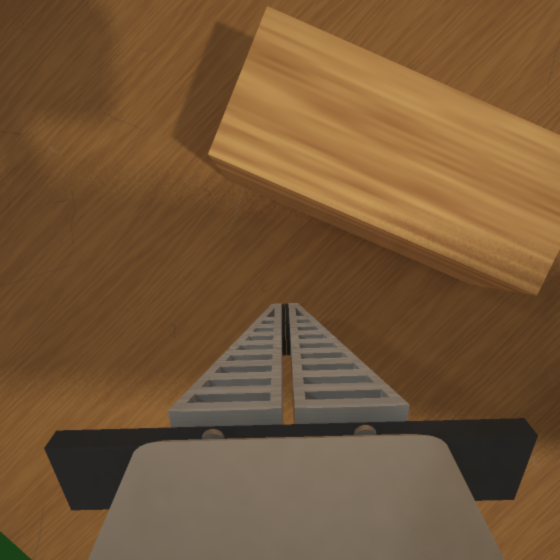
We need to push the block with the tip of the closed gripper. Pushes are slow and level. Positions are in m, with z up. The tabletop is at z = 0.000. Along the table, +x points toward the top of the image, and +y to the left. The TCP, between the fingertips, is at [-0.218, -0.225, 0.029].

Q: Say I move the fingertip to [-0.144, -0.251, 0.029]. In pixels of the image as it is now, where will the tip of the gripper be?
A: [348, 134]

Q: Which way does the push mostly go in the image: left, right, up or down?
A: up

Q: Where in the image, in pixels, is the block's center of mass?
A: [386, 169]

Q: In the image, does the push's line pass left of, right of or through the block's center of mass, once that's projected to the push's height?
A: Left of it

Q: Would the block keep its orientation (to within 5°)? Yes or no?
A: No
